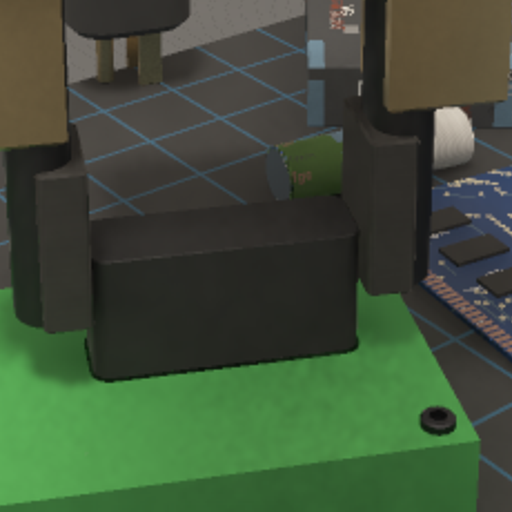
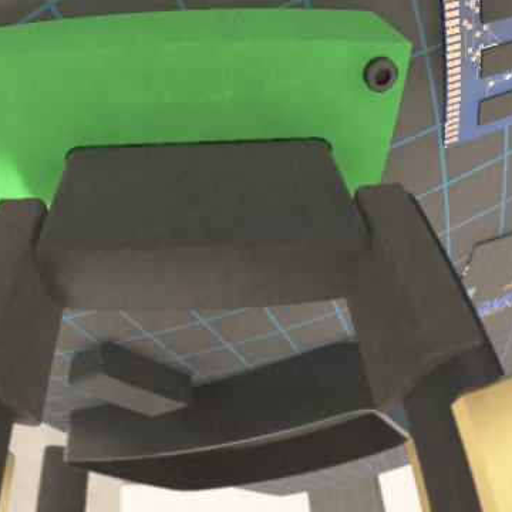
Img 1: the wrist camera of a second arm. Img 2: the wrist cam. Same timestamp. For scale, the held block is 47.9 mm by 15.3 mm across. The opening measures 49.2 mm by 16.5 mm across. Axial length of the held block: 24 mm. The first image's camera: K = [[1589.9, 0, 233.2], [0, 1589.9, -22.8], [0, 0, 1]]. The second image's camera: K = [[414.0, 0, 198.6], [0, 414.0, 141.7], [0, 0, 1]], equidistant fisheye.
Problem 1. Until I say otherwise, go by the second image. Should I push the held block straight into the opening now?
Yes. It's lined up and straight, so guide it straight in.
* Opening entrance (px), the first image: [221, 341]
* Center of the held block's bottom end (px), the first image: [221, 341]
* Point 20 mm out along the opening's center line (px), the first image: [220, 245]
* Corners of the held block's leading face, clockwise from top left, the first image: [85, 333], [338, 303], [360, 349], [95, 381]
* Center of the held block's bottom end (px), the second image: [199, 178]
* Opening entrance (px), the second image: [199, 178]
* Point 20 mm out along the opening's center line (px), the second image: [202, 262]
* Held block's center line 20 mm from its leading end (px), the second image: [202, 263]
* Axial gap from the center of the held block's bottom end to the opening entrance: 0.000 m
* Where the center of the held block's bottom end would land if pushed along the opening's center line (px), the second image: [199, 178]
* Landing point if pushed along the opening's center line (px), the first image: [221, 341]
